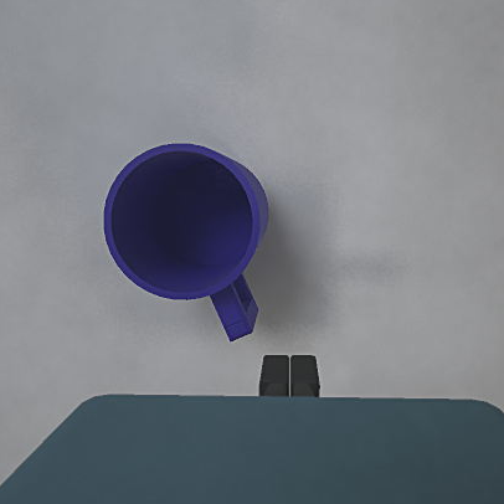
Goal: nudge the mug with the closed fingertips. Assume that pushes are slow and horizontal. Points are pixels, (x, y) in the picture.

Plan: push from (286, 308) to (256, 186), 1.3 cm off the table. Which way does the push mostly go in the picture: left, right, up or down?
up

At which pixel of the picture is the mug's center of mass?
(205, 226)

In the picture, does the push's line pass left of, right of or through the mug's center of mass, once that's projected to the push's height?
Right of it

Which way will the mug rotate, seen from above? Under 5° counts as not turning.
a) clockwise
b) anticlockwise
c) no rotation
b
